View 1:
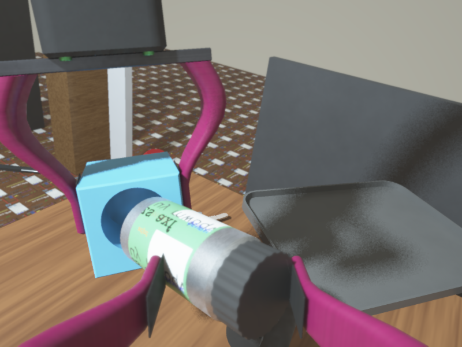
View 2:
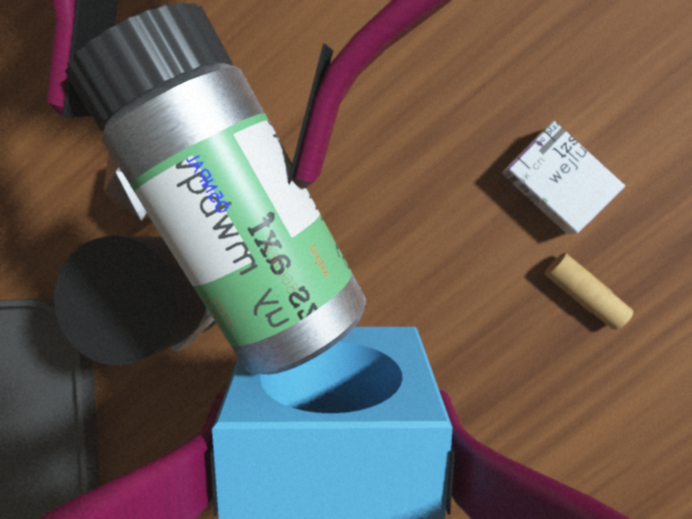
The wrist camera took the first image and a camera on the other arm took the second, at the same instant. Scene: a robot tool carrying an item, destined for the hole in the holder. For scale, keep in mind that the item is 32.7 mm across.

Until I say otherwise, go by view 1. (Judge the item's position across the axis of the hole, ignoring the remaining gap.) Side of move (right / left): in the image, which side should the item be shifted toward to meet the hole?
Left
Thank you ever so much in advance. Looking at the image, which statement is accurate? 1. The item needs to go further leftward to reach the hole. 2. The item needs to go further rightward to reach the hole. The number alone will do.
1
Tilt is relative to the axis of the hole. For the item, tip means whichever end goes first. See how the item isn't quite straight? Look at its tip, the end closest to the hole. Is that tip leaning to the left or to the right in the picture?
Left
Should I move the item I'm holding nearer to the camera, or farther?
I should move it nearer.
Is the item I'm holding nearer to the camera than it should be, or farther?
It's farther than it should be.
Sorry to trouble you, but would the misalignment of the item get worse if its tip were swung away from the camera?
No
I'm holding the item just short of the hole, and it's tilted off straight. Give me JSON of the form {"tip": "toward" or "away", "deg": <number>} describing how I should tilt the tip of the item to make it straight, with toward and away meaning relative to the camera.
{"tip": "away", "deg": 2}
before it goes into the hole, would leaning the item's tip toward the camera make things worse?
yes
